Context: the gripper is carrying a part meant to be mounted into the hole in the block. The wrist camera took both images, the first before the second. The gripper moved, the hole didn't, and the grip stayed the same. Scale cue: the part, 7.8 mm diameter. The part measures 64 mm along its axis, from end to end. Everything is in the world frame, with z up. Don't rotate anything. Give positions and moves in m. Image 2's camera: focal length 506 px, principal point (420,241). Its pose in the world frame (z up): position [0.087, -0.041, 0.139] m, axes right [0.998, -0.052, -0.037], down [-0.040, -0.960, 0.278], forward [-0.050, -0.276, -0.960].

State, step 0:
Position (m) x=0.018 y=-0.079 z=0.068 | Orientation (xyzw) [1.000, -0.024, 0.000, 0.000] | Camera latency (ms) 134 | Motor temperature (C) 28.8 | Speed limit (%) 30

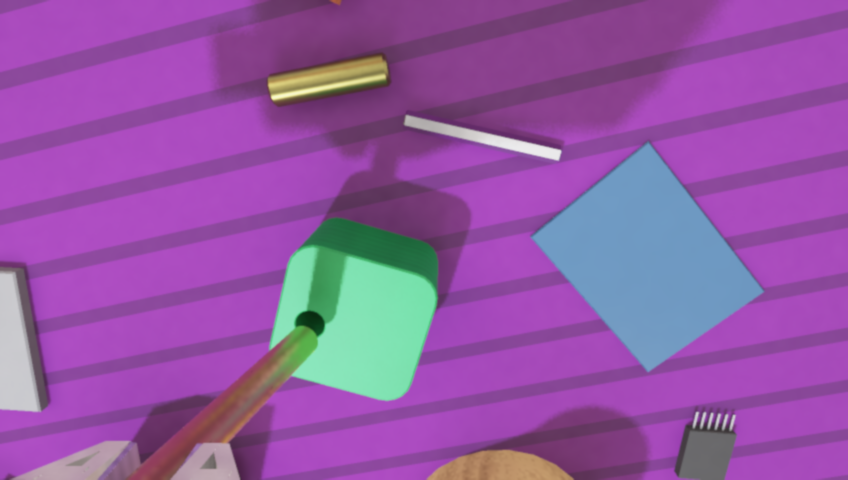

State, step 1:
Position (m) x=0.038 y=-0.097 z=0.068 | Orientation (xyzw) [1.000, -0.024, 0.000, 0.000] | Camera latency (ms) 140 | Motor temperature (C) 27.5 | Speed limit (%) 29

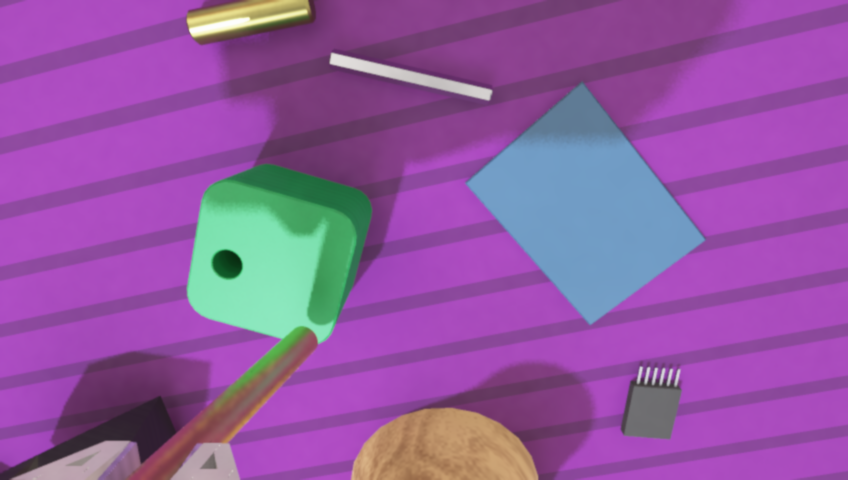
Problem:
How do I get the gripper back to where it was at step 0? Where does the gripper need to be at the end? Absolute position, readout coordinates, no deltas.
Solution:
x=0.018 y=-0.079 z=0.068

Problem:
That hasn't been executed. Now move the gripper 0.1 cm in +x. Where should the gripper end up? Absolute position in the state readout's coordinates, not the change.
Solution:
x=0.039 y=-0.097 z=0.068

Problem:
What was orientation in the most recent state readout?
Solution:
[1.000, -0.024, 0.000, 0.000]
